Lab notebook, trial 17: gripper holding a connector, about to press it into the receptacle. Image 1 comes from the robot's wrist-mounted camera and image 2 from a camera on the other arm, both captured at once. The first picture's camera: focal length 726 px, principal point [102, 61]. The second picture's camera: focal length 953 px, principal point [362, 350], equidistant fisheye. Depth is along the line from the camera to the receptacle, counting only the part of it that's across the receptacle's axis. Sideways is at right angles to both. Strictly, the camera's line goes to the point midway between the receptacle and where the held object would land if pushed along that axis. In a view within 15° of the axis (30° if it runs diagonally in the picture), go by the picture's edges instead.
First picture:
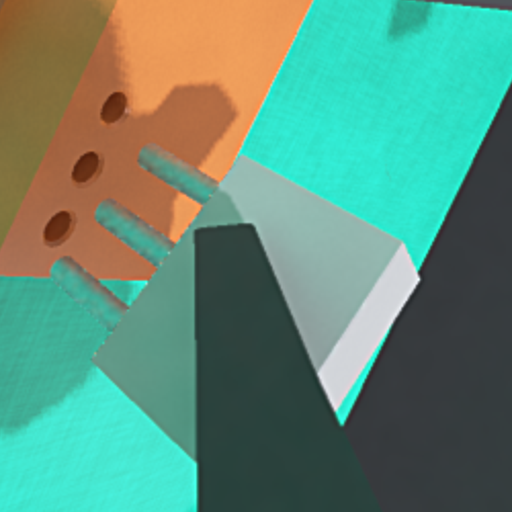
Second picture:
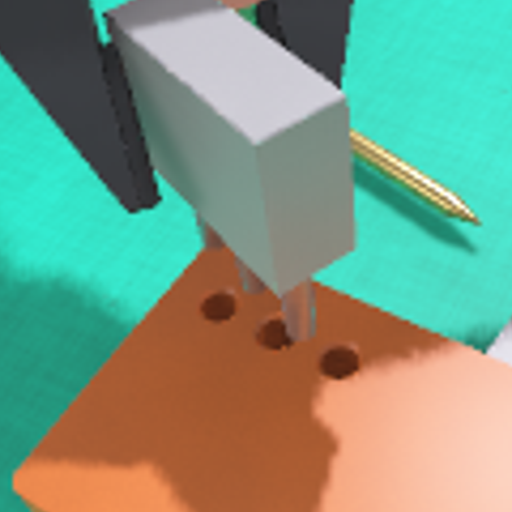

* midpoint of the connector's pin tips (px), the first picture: [105, 210]
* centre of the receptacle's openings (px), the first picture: [88, 169]
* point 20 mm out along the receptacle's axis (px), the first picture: [167, 225]
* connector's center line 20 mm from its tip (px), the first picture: [190, 273]
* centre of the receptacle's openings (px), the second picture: [277, 331]
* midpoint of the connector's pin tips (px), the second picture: [256, 282]
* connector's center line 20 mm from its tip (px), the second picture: [239, 192]
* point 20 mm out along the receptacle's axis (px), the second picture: [259, 250]
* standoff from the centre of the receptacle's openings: 9 mm
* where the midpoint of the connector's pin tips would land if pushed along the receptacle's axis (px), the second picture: [264, 315]
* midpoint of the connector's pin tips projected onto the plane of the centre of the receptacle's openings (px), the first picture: [73, 186]
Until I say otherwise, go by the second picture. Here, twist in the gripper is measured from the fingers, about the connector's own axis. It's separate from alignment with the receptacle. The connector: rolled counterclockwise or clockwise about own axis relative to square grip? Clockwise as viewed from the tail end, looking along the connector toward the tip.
counterclockwise
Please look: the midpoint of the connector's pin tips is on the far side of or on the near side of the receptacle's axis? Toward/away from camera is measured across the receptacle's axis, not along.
far side
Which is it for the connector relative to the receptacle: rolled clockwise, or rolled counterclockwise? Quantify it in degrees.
21° clockwise
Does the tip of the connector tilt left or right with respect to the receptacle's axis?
left
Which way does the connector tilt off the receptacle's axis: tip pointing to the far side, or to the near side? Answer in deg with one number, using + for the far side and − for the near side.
0
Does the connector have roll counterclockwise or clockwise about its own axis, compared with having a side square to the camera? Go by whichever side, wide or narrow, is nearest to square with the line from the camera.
counterclockwise
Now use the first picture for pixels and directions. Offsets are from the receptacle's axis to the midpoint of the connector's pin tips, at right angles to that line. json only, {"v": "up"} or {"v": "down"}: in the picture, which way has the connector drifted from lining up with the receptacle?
{"v": "down"}
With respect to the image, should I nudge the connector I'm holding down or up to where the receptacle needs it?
up
